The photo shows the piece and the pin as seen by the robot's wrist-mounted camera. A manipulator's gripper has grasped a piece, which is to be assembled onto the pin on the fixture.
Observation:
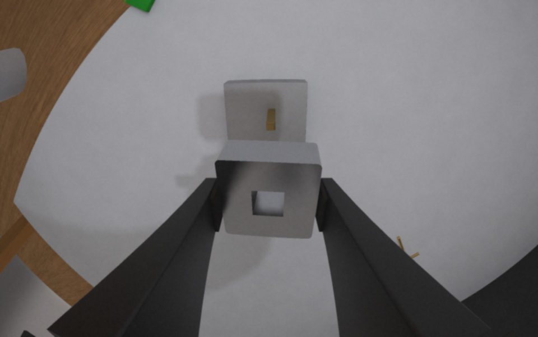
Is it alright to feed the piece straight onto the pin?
Not yet. Tilt the piece's back end 3 deg right and 4 deg closer to the camera, pivoting on its leading end. Then slide it straight on.
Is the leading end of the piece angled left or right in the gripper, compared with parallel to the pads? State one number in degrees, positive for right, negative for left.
5
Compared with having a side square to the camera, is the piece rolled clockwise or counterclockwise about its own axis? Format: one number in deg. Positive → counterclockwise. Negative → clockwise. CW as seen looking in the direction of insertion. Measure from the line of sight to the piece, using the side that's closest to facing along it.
7
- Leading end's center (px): (271, 179)
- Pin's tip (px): (270, 126)
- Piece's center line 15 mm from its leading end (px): (268, 201)
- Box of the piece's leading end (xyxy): [225, 139, 318, 213]
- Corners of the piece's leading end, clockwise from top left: (225, 139), (318, 142), (309, 213), (233, 208)
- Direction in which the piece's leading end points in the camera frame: [0.09, -0.53, 0.84]
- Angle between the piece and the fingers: 8 deg
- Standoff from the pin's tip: 74.2 mm
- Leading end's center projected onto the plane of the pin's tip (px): (273, 126)
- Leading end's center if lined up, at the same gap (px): (267, 179)
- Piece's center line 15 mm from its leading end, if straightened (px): (270, 199)
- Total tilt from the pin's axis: 5 deg
